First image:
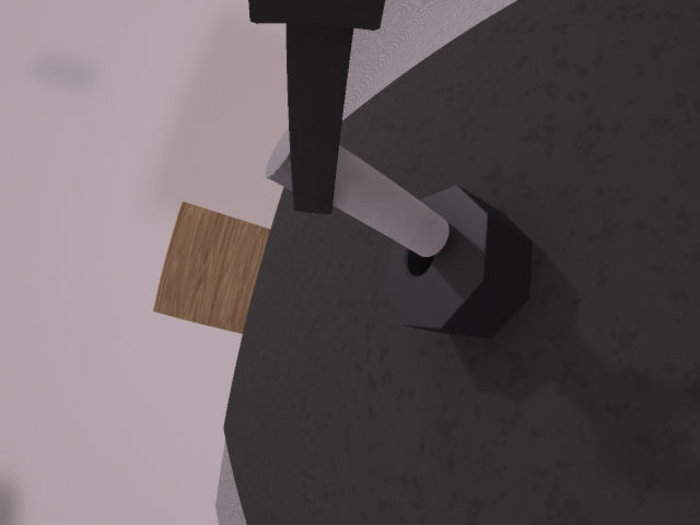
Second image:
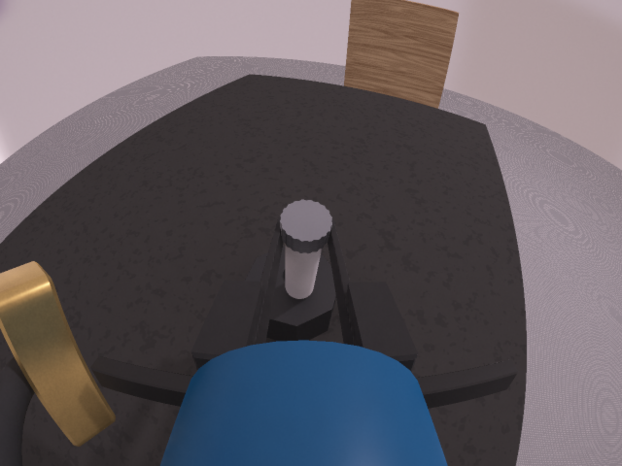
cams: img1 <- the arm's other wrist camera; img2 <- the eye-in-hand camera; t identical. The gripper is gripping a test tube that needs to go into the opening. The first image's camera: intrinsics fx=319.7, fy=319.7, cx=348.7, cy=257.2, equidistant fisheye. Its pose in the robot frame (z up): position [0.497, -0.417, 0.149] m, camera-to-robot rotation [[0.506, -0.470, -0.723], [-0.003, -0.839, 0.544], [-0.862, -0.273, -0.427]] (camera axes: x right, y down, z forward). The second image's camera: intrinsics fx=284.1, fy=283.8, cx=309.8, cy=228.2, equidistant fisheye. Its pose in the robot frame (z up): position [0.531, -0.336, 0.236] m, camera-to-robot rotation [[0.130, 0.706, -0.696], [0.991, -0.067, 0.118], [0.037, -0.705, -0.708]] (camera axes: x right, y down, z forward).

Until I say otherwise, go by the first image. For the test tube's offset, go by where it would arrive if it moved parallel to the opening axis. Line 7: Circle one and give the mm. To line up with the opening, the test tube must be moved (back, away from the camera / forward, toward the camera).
Back, away from the camera, 11 mm

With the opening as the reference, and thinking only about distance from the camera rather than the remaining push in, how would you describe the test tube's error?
Closer to the camera than the target

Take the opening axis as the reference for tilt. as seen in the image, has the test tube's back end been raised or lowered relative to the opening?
it's been raised.

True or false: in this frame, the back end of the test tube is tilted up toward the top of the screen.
True

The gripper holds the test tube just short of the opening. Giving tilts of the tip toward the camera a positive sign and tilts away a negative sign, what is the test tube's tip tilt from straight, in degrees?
-6°

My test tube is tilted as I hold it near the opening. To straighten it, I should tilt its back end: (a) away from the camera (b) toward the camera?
a

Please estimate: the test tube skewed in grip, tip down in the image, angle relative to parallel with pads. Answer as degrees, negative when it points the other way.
3

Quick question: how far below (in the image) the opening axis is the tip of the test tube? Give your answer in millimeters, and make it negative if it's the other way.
-11

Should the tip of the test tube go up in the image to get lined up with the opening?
No
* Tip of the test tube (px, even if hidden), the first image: (432,237)
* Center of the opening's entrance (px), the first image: (418,254)
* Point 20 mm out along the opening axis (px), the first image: (389,244)
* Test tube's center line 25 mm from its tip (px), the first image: (399,215)
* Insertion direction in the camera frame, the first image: [0.86, 0.27, 0.43]
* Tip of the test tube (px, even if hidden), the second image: (299,286)
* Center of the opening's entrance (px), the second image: (297,273)
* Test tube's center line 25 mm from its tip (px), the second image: (300,272)
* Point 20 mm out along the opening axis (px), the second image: (297,258)
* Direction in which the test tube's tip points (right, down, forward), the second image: [-0.08, 0.58, 0.81]
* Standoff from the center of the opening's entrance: 4 mm
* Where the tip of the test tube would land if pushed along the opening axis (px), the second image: (299,289)
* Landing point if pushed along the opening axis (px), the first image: (438,239)

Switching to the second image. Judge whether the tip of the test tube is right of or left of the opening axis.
Right

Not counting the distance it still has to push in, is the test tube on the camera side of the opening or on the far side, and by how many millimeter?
On the camera side, 16 mm.

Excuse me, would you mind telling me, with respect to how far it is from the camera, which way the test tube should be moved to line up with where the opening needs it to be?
Farther from the camera

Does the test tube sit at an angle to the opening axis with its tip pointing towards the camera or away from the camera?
Away

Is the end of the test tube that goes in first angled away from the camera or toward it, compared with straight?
away
